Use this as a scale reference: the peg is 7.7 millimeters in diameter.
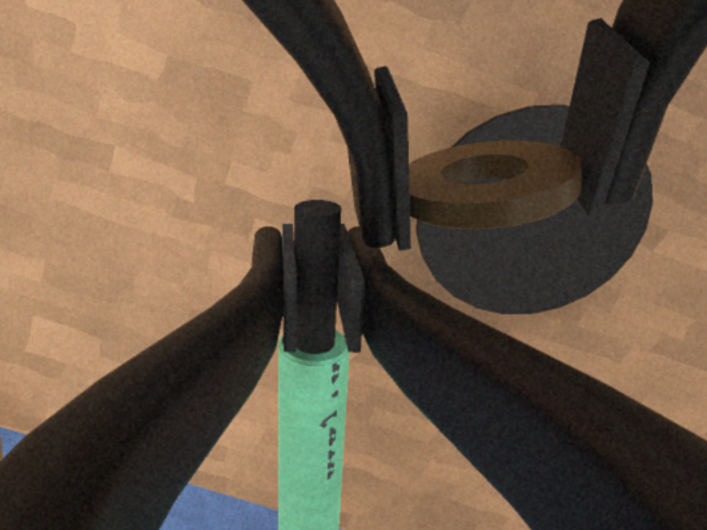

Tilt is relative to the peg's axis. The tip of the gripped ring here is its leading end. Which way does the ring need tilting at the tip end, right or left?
Left
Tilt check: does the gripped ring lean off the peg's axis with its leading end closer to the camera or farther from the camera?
Farther
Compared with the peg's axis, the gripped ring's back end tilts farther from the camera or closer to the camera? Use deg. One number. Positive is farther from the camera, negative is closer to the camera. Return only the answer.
-4
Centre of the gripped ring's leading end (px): (484, 193)
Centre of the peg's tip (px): (317, 207)
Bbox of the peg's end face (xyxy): [294, 199, 341, 215]
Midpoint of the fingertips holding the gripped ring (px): (485, 208)
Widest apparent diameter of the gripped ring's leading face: 182 px
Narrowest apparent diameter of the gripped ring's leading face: 65 px
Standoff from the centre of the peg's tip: 0.28 cm
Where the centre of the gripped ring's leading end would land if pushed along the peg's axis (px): (482, 209)
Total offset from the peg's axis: 2.62 cm
